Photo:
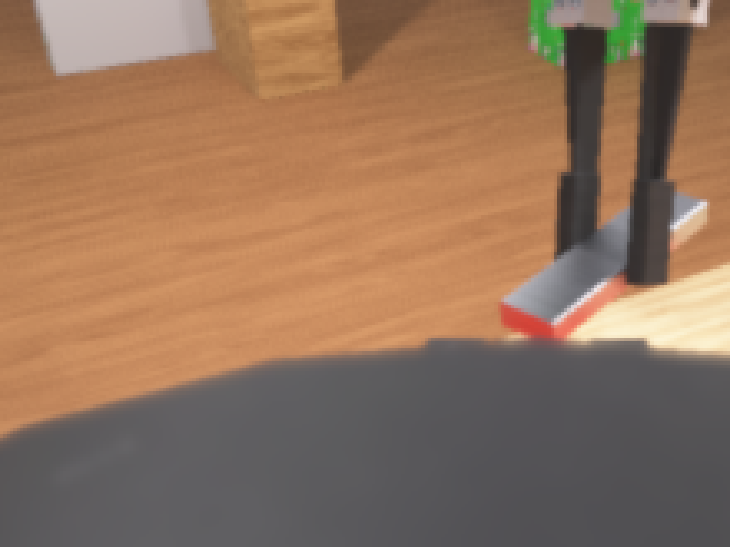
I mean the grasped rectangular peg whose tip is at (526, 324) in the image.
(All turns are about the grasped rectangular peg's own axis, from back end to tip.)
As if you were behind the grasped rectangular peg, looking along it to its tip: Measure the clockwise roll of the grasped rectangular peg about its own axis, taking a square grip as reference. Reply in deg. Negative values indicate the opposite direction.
-12.6
